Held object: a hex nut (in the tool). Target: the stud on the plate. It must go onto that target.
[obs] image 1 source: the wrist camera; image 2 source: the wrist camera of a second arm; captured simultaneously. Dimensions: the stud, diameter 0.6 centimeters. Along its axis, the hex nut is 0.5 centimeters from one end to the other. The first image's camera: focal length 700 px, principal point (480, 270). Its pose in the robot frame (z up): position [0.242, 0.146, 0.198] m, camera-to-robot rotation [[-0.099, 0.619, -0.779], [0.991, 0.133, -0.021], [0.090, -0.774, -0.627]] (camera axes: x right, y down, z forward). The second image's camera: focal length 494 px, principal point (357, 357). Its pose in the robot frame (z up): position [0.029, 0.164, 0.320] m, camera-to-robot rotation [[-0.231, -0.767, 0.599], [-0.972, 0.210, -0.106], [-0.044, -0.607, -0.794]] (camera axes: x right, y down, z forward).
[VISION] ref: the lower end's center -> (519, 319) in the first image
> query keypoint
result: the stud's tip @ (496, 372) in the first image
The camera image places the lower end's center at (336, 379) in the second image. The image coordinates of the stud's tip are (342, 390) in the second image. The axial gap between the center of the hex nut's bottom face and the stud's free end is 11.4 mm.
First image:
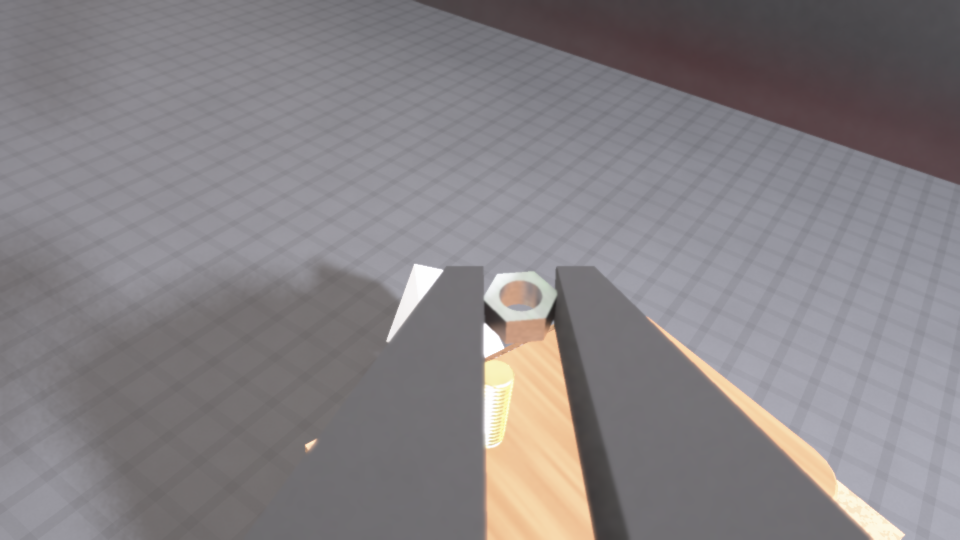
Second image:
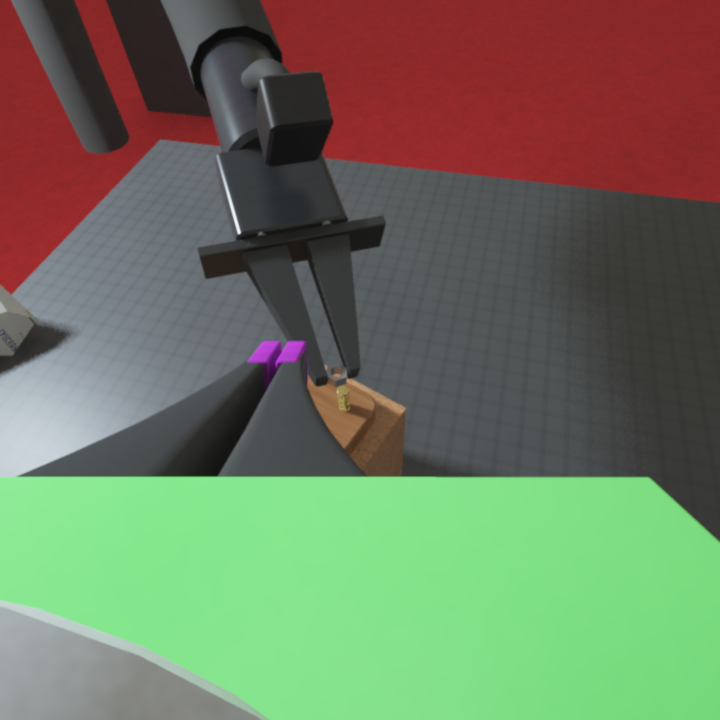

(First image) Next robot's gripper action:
Tilt the hex nut's upper end 4.5° right and 5.0° to the far side, pivoting on its lower end. Shift the hex nut 2.2 mm left and 0.9 mm to the near side. Then slide it straight on.
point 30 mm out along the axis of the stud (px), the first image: (519, 218)
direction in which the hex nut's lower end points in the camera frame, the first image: [0.00, 0.73, 0.69]
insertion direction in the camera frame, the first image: [-0.09, 0.77, 0.63]
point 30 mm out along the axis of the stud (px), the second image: (338, 352)
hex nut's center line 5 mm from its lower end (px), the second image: (336, 372)
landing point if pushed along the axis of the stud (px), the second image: (338, 392)
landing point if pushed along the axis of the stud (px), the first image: (510, 371)
